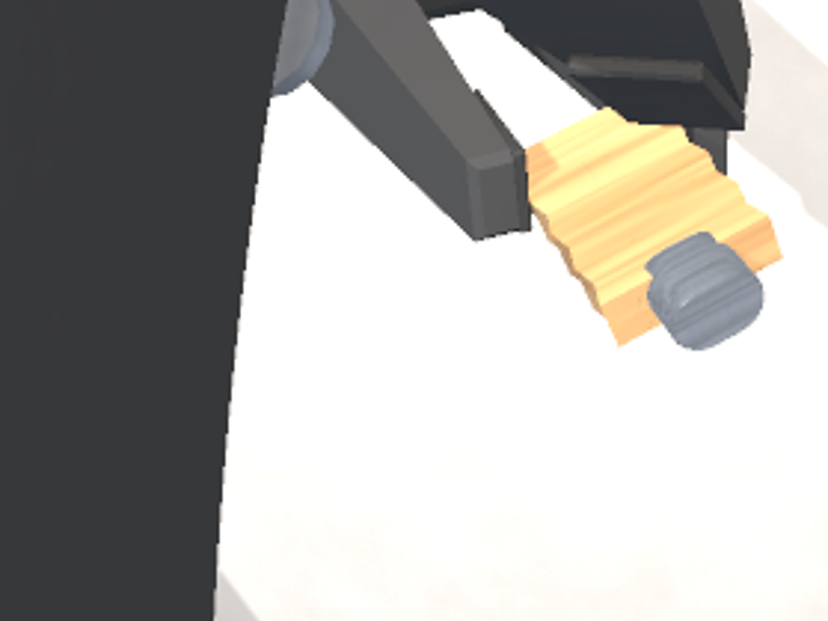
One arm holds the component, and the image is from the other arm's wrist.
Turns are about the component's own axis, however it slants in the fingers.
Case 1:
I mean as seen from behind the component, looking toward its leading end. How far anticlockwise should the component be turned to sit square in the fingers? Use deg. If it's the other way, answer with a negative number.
+17
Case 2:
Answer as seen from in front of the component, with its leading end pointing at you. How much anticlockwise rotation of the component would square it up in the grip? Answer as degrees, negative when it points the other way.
-17
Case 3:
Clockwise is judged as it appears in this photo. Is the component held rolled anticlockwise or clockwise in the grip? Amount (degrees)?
Anticlockwise, 17°
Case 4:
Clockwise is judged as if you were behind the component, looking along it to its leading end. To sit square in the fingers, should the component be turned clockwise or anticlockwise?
Anticlockwise
